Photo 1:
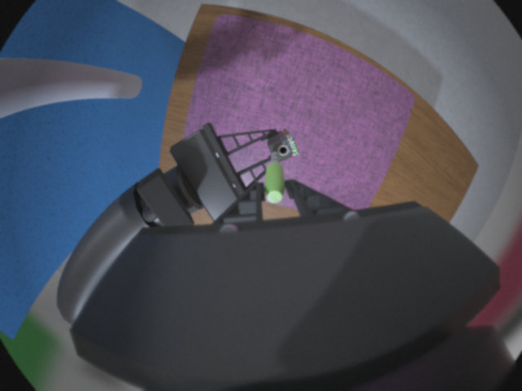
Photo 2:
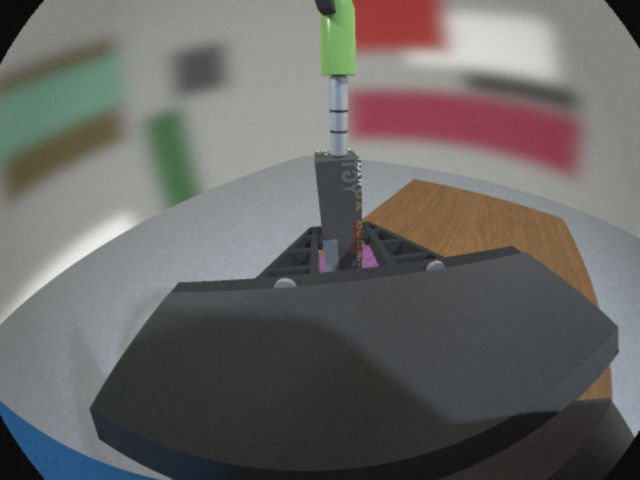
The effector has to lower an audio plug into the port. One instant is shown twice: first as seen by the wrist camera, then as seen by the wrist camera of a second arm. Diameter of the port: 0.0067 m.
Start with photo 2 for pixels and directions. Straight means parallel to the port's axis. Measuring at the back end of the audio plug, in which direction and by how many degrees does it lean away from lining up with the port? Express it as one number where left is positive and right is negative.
-4°
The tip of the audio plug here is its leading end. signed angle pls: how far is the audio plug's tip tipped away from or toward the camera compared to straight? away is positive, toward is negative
+5°
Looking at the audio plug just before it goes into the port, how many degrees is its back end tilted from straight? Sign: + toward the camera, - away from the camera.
+5°
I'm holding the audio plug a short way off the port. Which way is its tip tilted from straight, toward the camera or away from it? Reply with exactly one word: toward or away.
away
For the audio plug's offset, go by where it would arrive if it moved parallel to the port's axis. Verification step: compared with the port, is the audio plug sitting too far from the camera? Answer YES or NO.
NO
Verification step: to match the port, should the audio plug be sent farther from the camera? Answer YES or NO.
YES
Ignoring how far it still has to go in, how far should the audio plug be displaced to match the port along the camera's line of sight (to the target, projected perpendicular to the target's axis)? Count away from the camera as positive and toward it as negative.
+7 mm
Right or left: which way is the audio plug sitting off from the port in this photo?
right
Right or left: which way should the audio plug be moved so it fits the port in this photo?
left
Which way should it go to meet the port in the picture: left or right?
Left
